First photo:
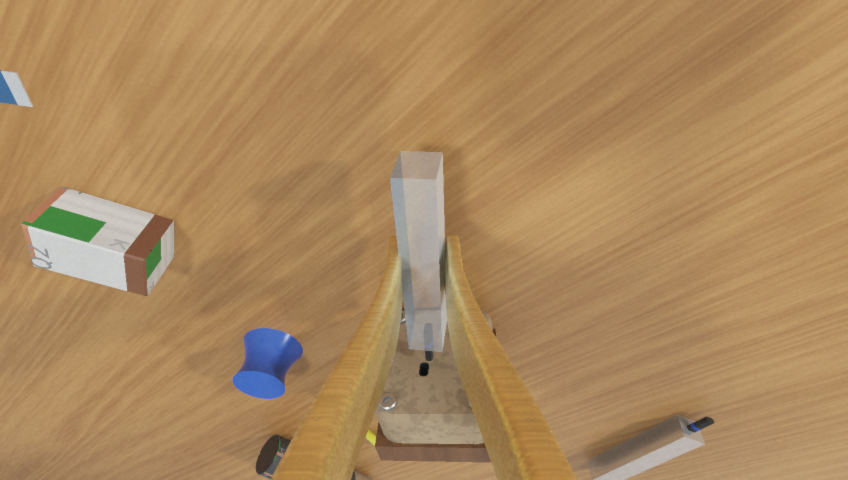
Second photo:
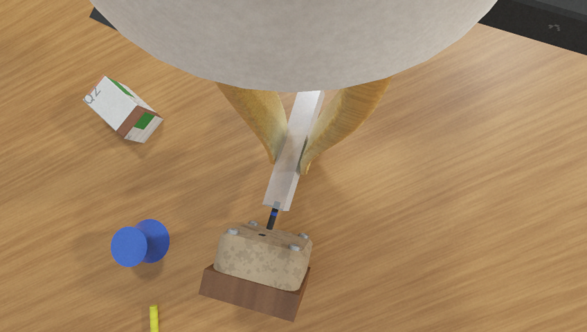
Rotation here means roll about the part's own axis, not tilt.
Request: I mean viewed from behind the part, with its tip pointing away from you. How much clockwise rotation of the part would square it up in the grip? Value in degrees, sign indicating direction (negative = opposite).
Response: -8

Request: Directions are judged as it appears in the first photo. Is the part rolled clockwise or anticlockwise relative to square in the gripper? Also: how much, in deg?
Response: Clockwise, 8 degrees
